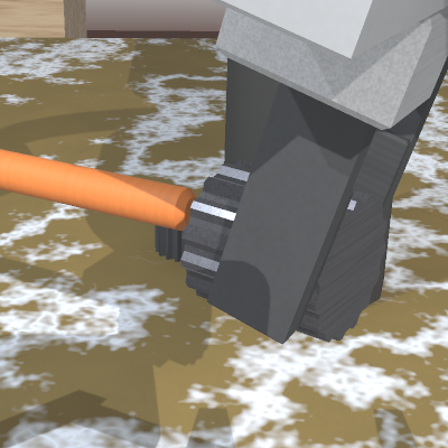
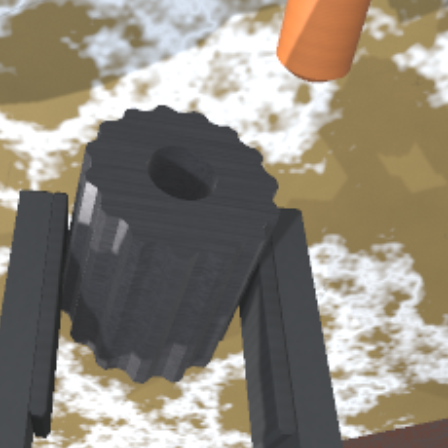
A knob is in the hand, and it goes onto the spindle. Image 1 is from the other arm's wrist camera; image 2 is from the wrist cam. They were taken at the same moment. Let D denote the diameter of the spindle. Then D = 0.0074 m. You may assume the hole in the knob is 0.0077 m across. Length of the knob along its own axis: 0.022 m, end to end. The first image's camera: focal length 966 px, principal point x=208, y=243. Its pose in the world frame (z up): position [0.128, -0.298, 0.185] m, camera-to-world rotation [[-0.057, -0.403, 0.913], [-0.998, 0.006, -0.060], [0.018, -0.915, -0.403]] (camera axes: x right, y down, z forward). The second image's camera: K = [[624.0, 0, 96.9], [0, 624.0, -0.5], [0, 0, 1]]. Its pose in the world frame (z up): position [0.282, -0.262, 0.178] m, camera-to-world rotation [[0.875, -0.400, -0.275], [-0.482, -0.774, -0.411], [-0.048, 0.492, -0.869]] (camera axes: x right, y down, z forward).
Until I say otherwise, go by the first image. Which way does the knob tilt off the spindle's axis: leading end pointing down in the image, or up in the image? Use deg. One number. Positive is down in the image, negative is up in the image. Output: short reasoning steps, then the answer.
Leading end at x=222, y=229
20 mm back along its center line: x=338, y=265
If it were straight, that would be at x=345, y=257
The difference has a component of 9.3 px down in the image
At about 6.97 px/mm, that's 9.3 / 6.97 = 1.3 mm
Its back end leans asin(1.3 / 20) = 4° that way, so its leading end points up in the image
=> -4
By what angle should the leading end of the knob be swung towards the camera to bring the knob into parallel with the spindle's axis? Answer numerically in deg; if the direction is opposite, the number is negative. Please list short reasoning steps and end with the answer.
Leading end at x=222, y=229
20 mm back along its center line: x=338, y=265
If it were straight, that would be at x=345, y=257
The difference has a component of 3.9 px closer to the camera
At about 2.1 px/mm, that's 3.9 / 2.1 = 1.9 mm
Its back end leans asin(1.9 / 20) = 5° that way, so its leading end points farther from the camera
=> +5
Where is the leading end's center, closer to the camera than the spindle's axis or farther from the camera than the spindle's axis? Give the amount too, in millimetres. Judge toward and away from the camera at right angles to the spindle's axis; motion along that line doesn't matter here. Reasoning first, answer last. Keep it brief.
The first image: leading end at x=222, y=229, spindle at x=191, y=211
The second image: leading end at x=181, y=172, spindle at x=310, y=68
Let g be the gap along the axis, d the offset away from the first image's camera, and s the offset downward in the first image
s ≈ 1.8 mm
In the first image it looks 5.2 mm out along the axis: 0.89 g + 0.45 d = 5.2
In the second image it looks 14.5 mm out along the axis: 0.84 g - 0.39 d - 0.37 s = 14.5
Solving: g = 12.2 mm, d = -12.6 mm
=> Closer, 12.6 mm
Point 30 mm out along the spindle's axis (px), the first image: x=358, y=247
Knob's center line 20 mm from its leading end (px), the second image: x=145, y=284
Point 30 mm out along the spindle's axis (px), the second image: x=259, y=259
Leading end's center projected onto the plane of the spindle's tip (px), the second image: x=195, y=82
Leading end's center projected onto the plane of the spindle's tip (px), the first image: x=154, y=214
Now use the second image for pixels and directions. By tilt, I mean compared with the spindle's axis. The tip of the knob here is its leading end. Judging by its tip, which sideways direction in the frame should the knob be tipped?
Left
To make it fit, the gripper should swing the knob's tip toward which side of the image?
Left
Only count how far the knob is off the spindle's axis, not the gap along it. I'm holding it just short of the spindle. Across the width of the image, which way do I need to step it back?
To the right.
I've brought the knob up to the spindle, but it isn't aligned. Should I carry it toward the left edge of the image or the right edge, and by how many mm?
The right edge, 10.7 mm
